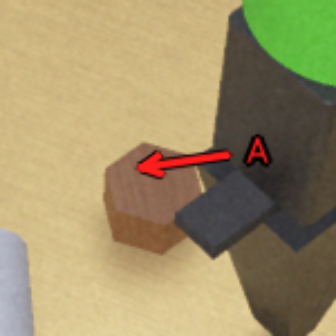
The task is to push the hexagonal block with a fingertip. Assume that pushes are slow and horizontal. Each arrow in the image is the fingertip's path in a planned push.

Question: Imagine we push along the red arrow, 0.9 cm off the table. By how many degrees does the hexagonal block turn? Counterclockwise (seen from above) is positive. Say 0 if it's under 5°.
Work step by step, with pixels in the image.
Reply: The push goes from [227, 154] to [141, 167].
In the image, it goes mostly left.
The center of mass is at [152, 198].
The push's line passes above the center of mass.
Pushing left, above the center of mass, turns it counterclockwise.
Answer: 40
